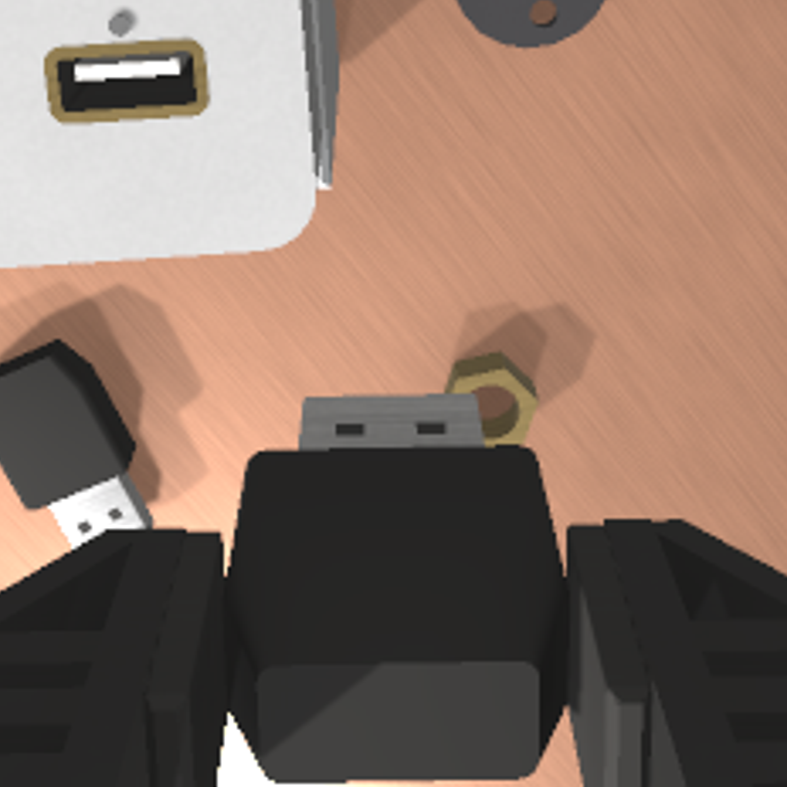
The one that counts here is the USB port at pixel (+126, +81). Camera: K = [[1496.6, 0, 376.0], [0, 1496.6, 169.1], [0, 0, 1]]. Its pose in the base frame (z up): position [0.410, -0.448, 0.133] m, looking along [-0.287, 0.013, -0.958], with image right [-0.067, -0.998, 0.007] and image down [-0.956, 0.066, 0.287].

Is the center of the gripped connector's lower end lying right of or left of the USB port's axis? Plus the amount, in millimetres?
Right, 26.6 mm
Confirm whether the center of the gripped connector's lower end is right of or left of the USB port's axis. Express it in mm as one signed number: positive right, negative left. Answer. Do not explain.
26.6
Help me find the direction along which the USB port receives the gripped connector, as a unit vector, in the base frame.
[0.00, 0.00, -1.00]
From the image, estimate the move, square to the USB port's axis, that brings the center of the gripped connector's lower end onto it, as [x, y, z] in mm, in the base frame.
[16.6, 22.6, 0.0]
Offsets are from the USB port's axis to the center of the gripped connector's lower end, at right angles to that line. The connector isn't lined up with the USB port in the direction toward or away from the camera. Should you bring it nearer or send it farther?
Nearer
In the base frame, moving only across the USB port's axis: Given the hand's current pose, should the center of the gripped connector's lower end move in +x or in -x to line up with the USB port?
+x
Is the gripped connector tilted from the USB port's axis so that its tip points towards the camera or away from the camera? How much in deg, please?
Away, 1°
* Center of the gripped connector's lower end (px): x=390, y=423
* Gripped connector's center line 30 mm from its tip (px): x=397, y=681
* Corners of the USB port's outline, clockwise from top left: x=55, y=59, x=191, y=50, x=197, y=103, x=62, y=112
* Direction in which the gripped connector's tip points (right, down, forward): [0.00, -0.27, 0.96]
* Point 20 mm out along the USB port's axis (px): x=88, y=140
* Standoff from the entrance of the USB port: 39.6 mm
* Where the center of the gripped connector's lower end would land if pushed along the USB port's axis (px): x=383, y=235
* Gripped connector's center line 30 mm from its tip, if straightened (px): x=399, y=691
